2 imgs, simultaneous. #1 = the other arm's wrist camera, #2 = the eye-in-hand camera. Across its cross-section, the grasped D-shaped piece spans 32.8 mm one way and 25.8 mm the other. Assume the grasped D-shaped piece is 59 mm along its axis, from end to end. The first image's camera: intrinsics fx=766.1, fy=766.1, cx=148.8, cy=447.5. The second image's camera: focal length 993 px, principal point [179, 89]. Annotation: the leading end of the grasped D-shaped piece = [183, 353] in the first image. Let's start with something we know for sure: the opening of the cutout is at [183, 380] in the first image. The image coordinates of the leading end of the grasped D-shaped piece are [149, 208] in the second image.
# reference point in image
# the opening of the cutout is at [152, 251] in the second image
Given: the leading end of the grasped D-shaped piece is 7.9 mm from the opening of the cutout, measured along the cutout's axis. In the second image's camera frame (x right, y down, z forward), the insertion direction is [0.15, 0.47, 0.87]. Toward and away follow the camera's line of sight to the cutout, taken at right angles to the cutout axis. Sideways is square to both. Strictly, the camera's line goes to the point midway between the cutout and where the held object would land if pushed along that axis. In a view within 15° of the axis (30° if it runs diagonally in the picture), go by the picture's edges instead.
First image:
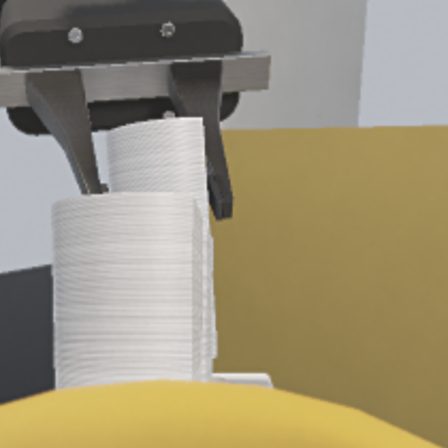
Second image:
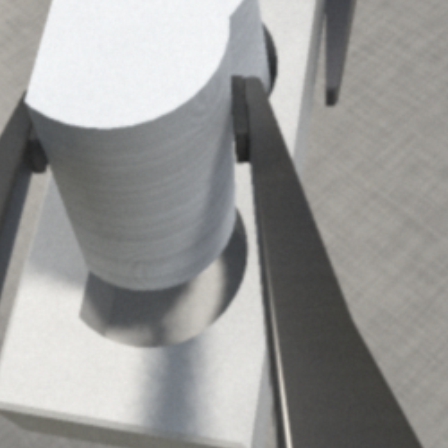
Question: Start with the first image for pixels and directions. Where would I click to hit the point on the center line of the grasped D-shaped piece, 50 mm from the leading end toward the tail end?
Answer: [169, 165]

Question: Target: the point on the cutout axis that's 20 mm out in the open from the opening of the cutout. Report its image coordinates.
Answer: [184, 310]

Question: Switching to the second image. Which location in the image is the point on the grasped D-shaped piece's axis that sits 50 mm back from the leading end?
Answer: [118, 61]

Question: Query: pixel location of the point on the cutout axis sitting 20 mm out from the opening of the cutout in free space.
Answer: [133, 214]

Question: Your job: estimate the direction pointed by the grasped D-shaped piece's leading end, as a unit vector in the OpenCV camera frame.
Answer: [0.06, 0.53, 0.84]

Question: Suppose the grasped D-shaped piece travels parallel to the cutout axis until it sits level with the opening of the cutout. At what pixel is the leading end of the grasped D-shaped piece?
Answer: [156, 223]

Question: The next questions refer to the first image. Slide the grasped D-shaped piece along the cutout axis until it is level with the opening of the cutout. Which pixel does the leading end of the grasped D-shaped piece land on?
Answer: [183, 382]

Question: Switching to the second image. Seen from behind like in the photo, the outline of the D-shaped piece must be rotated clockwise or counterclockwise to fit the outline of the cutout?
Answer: clockwise

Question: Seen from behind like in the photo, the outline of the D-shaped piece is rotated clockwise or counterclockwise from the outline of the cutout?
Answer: counterclockwise

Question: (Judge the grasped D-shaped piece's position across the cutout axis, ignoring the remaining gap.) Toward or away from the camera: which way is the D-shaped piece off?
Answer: Away from the camera

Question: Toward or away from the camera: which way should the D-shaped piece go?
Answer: Toward the camera

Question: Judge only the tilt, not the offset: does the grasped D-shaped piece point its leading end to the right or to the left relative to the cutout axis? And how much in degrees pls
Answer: Left, 6°

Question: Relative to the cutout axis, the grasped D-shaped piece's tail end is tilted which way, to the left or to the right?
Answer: Right

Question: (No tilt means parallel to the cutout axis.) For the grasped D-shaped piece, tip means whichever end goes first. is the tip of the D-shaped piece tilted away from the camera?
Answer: no

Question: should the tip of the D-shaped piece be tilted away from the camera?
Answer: yes

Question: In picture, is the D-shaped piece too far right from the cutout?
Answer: Yes

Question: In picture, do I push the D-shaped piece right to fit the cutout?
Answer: No
